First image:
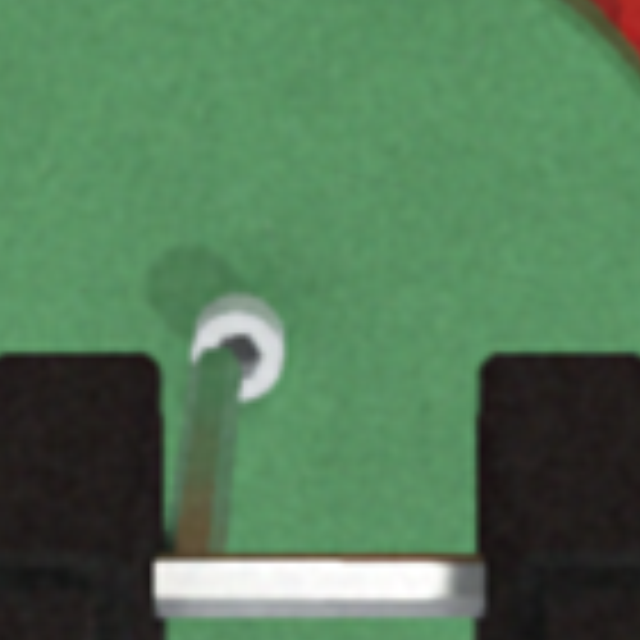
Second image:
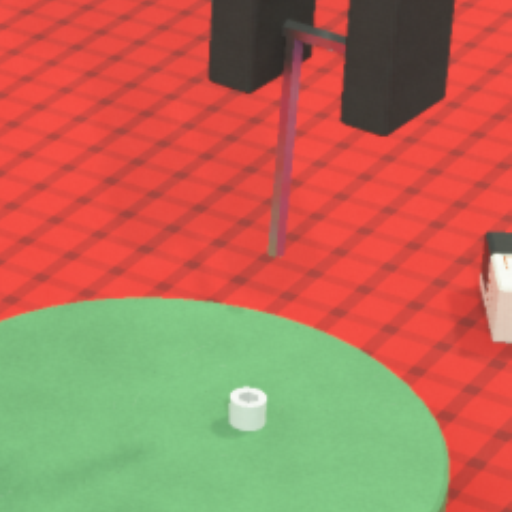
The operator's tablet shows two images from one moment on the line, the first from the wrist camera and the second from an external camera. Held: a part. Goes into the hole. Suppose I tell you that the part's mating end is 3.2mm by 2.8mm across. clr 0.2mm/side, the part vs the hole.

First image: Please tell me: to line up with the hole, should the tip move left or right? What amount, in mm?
1.2 mm right
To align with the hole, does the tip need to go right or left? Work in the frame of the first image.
right
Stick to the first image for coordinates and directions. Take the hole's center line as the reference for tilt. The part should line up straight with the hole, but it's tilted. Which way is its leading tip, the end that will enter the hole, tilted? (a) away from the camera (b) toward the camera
a
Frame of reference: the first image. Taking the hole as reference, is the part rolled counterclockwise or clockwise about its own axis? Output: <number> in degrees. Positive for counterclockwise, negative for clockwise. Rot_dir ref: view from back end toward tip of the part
-1
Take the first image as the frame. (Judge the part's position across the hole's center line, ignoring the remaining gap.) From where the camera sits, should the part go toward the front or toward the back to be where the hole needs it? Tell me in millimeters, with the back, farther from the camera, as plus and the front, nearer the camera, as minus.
+6.7 mm
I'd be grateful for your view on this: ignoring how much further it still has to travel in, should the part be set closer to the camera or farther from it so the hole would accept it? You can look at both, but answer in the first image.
farther
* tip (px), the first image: [216, 369]
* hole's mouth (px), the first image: [237, 356]
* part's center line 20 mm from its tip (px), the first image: [205, 463]
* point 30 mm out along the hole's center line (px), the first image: [225, 501]
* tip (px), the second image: [275, 253]
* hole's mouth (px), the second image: [248, 397]
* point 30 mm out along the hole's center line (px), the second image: [258, 244]
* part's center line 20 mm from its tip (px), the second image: [285, 146]
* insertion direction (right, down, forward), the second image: [0.02, 0.89, 0.46]
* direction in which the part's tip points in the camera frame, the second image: [0.00, 0.90, 0.43]
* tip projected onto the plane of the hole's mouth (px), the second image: [267, 379]
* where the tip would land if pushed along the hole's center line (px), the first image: [227, 260]
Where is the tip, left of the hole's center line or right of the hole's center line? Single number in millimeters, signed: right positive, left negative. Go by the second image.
3.0
